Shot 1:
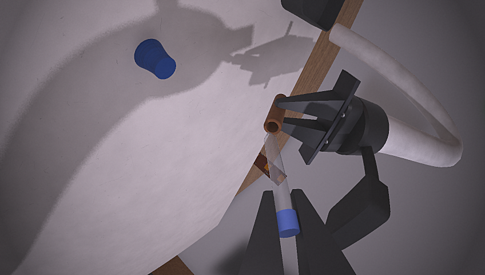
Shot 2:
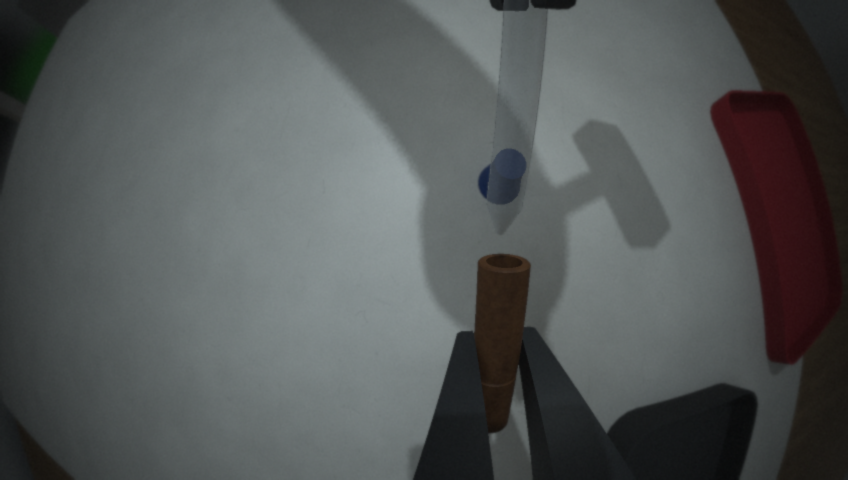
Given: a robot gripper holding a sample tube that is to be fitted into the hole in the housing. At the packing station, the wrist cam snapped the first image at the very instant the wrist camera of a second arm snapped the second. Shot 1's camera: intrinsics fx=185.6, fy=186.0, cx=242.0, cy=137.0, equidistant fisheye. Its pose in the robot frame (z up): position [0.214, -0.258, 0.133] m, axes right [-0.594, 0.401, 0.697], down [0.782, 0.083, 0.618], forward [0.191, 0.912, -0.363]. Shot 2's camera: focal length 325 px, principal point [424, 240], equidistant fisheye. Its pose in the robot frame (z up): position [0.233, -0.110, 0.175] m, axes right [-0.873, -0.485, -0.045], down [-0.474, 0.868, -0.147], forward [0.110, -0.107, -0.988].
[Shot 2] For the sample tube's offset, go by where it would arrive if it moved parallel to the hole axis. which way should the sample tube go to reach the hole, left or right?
right
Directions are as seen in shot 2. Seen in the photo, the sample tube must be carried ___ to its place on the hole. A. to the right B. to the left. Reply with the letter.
A
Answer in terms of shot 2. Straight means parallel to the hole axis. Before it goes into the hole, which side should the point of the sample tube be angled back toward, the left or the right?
It should be angled back toward the right.
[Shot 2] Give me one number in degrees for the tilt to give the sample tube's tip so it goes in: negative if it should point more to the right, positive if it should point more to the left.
-6°
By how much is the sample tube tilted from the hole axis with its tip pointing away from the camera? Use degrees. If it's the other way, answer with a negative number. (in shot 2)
18
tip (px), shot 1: [268, 133]
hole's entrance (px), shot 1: [272, 127]
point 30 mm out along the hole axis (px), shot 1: [264, 150]
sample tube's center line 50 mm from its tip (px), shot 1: [280, 189]
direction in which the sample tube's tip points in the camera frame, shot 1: [-0.02, -0.61, 0.79]
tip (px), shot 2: [499, 232]
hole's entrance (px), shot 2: [504, 261]
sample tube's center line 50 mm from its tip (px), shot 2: [525, 19]
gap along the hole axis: 7 mm
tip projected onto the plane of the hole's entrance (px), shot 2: [498, 260]
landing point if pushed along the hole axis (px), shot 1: [270, 127]
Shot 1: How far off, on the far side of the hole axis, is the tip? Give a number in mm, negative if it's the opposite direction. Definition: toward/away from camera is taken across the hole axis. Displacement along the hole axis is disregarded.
1
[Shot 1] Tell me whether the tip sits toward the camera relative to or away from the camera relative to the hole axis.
away
